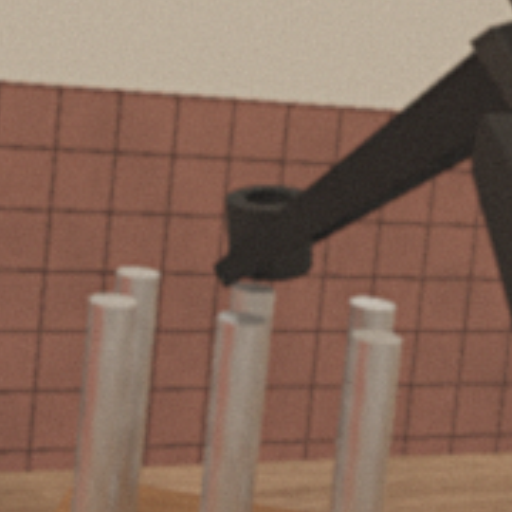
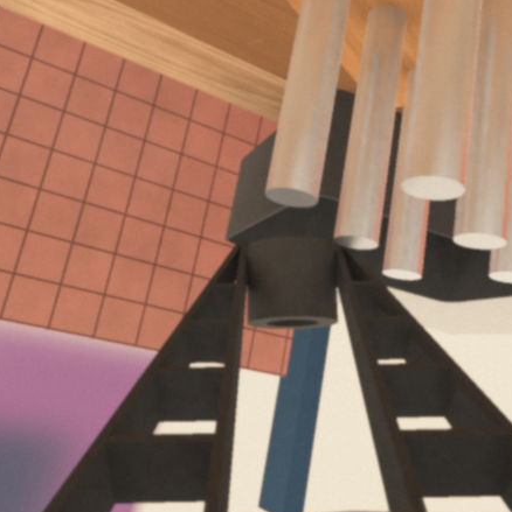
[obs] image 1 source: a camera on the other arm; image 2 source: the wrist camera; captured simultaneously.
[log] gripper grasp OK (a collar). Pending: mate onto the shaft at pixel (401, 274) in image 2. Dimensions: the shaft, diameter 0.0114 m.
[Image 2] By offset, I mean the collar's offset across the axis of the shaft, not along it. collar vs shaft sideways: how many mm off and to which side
32.2 mm, left
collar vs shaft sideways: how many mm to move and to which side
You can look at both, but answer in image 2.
32.2 mm, right
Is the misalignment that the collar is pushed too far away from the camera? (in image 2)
No
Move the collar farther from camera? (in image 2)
Yes
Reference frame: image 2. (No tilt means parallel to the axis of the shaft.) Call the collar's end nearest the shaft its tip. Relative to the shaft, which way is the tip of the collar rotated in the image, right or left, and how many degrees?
Left, 10.9 degrees
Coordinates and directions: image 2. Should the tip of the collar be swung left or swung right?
It should be swung right.
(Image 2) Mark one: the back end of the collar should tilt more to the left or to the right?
left
